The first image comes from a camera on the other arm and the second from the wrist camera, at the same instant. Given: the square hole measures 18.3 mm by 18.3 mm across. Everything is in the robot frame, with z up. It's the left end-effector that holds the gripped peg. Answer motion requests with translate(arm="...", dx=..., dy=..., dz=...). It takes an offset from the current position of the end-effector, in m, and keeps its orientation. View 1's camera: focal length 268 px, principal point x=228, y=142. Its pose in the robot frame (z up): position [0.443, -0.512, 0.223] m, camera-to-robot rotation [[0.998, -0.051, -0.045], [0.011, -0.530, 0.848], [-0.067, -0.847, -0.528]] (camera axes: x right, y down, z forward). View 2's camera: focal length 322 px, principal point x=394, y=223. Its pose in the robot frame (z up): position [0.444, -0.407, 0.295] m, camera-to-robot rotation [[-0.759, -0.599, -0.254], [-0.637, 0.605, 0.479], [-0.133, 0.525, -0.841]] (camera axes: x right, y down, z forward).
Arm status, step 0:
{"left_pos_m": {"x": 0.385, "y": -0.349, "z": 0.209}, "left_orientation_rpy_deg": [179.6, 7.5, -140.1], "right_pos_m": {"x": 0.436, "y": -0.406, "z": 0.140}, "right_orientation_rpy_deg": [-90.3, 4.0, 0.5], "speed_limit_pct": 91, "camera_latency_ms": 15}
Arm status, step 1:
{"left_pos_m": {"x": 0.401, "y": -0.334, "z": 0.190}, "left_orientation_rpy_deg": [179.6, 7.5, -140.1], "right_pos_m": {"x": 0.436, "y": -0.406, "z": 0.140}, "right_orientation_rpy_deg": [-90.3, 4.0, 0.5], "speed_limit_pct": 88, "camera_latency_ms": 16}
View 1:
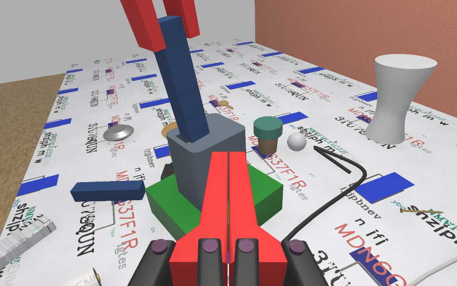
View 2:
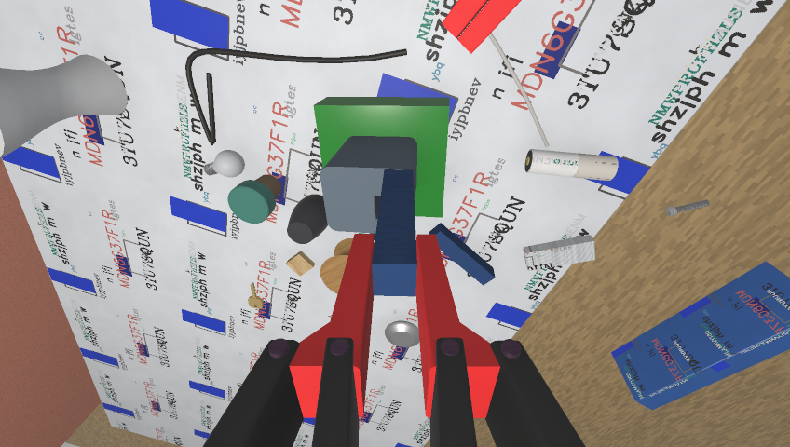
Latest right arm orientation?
[-90.3, 4.0, 0.5]

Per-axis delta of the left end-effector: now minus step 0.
{"x": 0.016, "y": 0.015, "z": -0.019}

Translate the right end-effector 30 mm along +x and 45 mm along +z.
translate(arm="right", dx=0.030, dy=0.000, dz=0.045)
